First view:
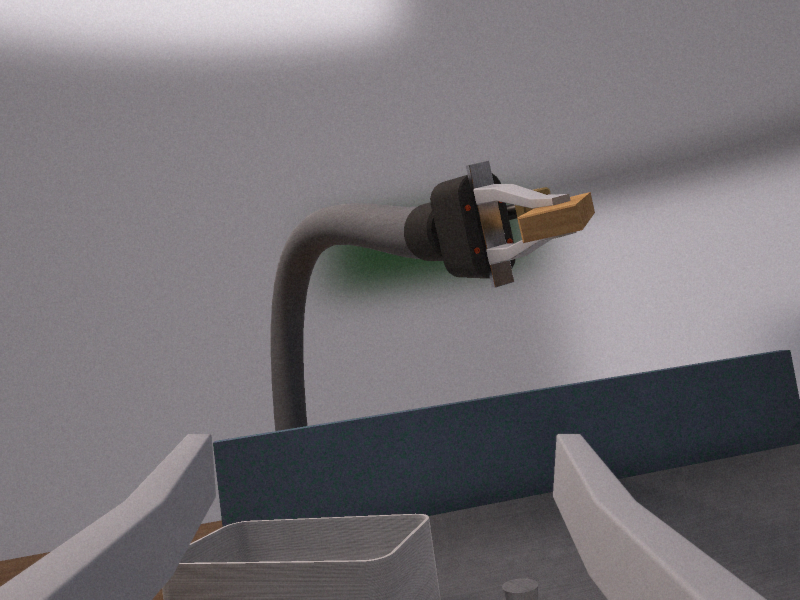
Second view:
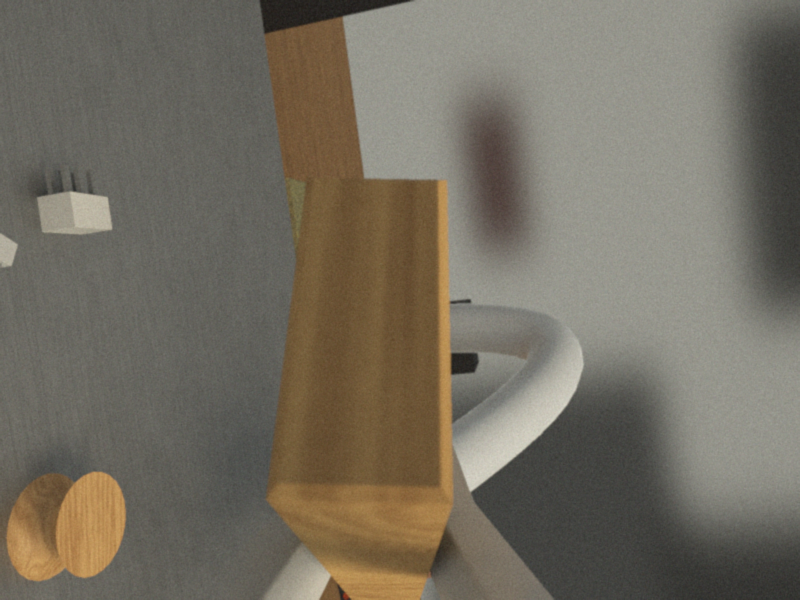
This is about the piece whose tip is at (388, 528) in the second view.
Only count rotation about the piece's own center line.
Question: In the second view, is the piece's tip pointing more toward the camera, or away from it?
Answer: away
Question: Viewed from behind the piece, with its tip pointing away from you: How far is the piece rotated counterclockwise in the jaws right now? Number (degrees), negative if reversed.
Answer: -1
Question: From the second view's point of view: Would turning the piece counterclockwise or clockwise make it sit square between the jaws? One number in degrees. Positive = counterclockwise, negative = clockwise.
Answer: 1
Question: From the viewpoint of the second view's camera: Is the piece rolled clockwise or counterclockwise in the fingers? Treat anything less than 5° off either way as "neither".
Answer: neither
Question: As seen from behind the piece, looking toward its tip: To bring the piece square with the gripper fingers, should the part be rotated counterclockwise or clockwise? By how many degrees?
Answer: 1° counterclockwise
